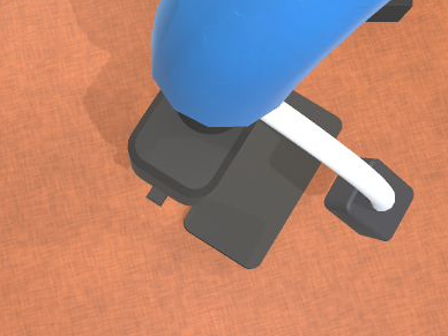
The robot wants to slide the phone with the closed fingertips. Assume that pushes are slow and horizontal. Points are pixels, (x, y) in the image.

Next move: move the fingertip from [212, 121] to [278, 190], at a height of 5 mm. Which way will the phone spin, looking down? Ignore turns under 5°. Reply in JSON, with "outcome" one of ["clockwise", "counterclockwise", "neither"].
{"outcome": "neither"}
